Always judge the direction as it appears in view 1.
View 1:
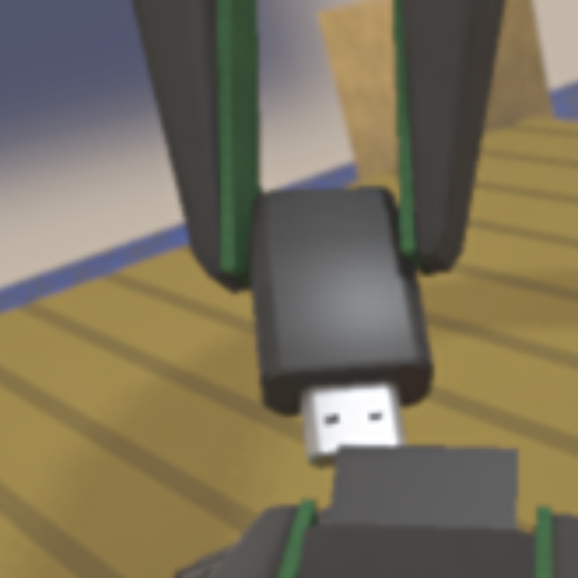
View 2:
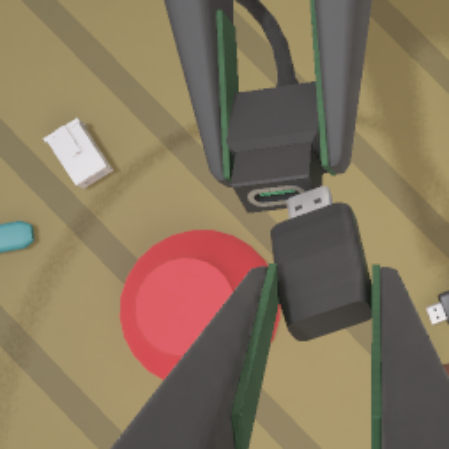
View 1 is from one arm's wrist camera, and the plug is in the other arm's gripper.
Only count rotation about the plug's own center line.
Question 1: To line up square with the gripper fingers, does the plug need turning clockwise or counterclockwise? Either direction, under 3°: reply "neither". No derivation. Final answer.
counterclockwise
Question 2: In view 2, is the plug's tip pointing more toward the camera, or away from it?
away
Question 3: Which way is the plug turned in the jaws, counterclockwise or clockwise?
clockwise
